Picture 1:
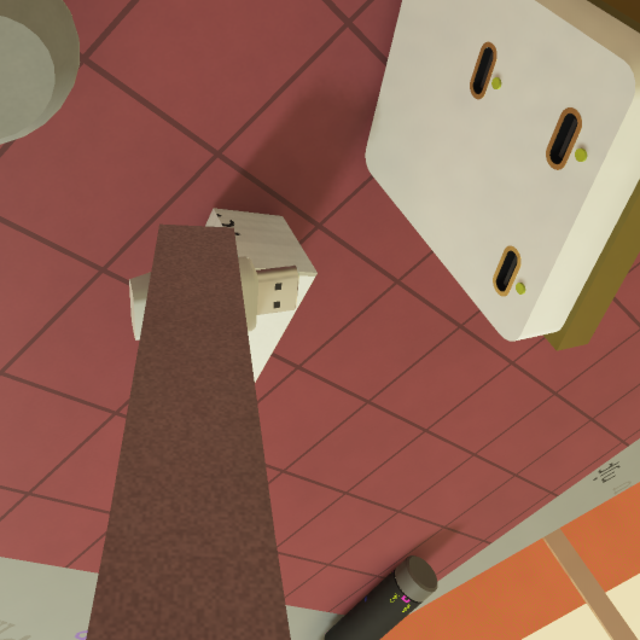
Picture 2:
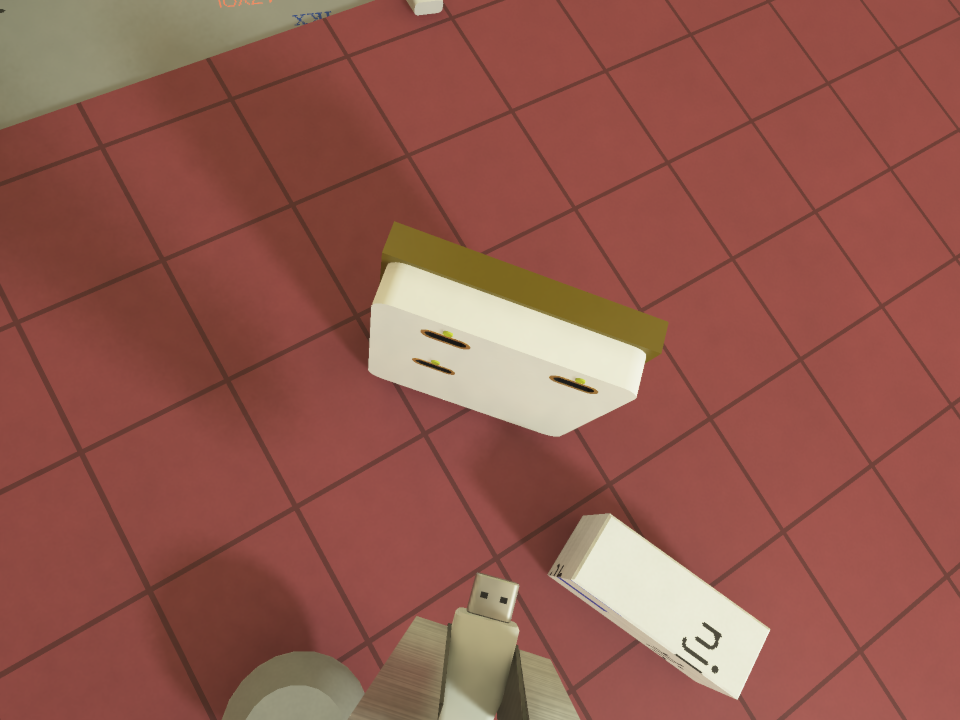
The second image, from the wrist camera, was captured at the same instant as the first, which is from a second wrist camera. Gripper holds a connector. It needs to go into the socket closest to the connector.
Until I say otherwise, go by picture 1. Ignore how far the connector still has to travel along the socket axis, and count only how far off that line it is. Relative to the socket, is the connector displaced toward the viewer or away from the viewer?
Toward the viewer
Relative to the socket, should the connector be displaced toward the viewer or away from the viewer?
Away from the viewer
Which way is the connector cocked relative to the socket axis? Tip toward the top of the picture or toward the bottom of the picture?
down
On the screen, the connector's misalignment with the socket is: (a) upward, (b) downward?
(a) upward
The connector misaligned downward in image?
No
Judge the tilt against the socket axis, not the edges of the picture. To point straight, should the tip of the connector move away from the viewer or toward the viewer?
away
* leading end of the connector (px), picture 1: [295, 287]
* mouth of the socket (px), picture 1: [506, 271]
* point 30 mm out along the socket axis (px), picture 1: [349, 301]
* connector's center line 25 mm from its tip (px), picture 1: [135, 309]
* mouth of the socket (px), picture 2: [573, 384]
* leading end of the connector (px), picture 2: [498, 578]
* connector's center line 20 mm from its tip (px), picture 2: [468, 692]
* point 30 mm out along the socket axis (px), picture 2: [533, 533]
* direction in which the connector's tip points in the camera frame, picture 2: [0.26, -0.95, 0.19]
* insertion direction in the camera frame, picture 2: [0.29, -0.91, 0.29]
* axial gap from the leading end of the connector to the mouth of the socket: 39 mm
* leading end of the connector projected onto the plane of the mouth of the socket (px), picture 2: [553, 379]
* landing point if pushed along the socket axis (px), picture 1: [509, 249]
